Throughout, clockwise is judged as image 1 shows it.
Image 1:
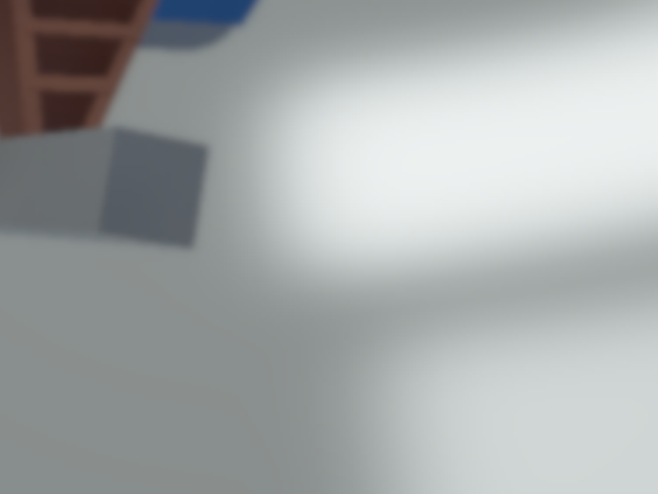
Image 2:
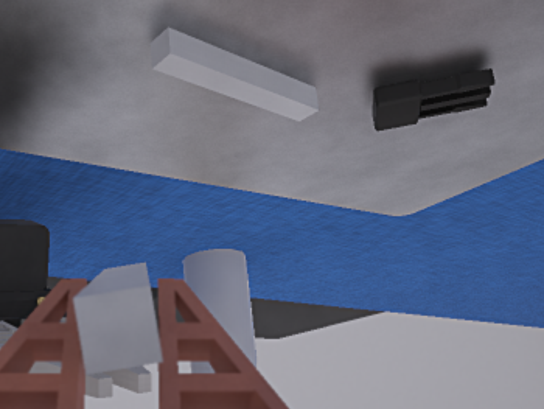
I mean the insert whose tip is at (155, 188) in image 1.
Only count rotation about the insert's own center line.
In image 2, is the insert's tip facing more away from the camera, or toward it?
Away
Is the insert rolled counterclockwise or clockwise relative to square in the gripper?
Clockwise
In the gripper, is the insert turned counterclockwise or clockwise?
Clockwise
